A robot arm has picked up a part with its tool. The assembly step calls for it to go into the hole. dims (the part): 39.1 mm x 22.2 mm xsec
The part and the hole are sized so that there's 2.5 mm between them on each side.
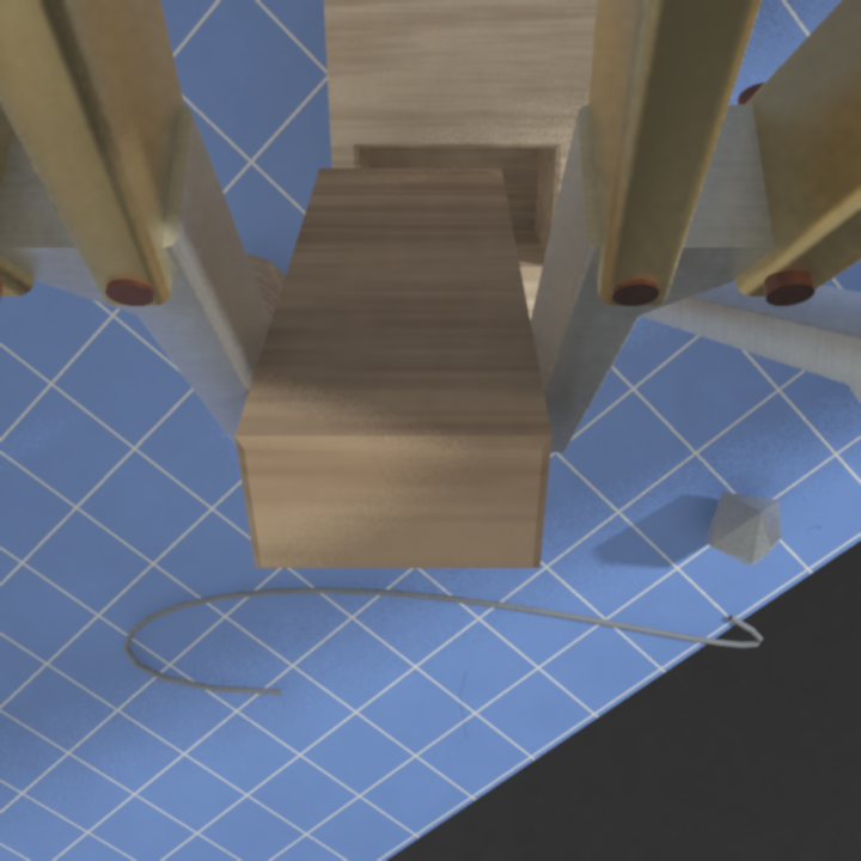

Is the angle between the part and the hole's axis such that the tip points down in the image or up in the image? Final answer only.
Up

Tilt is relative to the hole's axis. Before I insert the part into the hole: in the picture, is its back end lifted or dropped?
Dropped

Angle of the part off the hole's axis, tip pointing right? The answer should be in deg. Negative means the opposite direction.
0

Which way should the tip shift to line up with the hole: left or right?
Right

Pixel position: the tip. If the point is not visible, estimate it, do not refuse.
[411, 215]

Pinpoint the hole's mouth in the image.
[456, 209]

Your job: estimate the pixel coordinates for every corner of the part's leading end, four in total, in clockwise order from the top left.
[325, 171], [495, 171], [491, 256], [331, 256]

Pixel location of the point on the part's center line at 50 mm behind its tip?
[405, 320]

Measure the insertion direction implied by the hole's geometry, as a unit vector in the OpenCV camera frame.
[0.00, -0.45, 0.89]

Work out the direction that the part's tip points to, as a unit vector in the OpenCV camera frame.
[0.00, -0.57, 0.82]

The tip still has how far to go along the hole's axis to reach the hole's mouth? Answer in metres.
Hard to tell when looking along the axis: about 0.000 to 0.021 m. A look from the side would settle it.

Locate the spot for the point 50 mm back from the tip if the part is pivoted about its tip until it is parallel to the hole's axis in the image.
[404, 285]

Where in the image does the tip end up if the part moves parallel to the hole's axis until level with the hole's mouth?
[411, 208]
